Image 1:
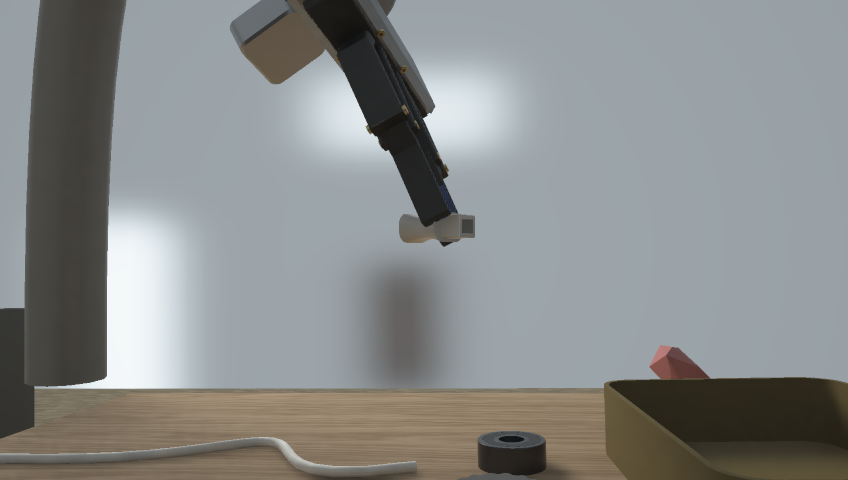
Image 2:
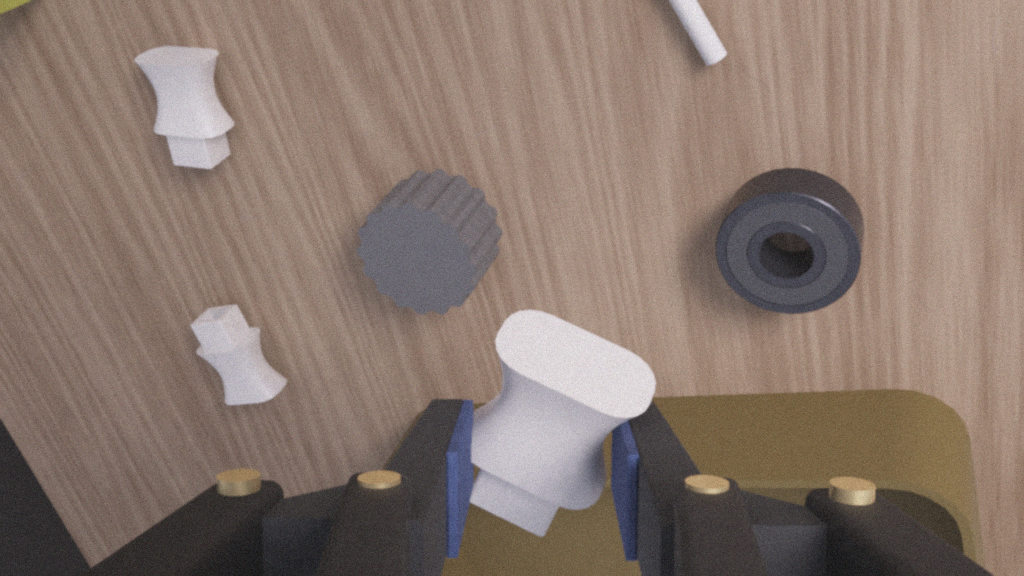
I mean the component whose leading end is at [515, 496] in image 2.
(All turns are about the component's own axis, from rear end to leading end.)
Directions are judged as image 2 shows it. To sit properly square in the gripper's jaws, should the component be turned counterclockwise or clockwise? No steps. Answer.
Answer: counterclockwise
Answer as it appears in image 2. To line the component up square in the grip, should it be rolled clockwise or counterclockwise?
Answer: counterclockwise
